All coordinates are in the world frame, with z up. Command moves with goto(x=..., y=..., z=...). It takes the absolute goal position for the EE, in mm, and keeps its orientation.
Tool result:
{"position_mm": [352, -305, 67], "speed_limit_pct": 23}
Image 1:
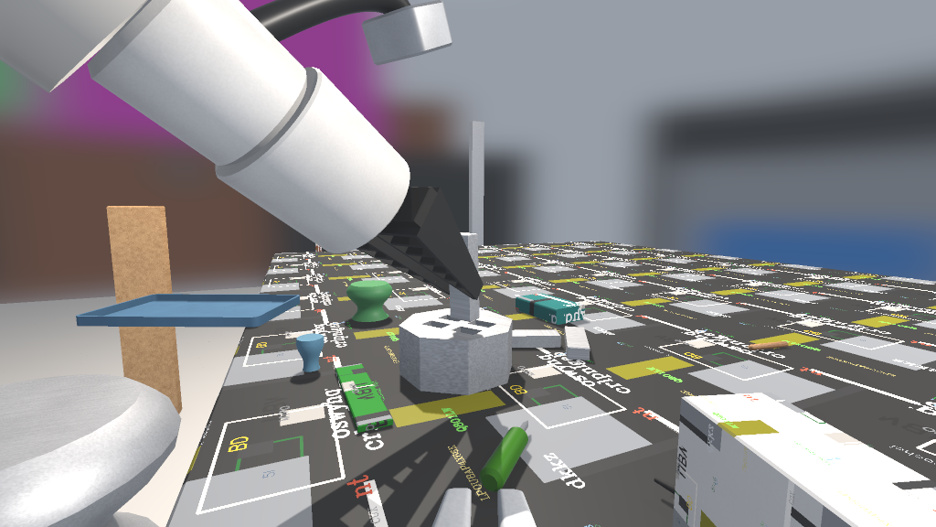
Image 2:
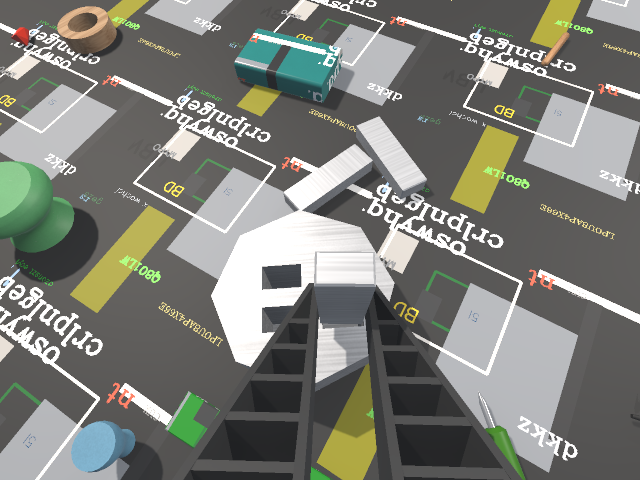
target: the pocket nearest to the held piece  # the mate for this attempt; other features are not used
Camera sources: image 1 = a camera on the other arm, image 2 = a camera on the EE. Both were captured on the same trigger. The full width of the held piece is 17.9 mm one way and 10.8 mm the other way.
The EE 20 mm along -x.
goto(x=332, y=-305, z=67)
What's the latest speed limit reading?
23%
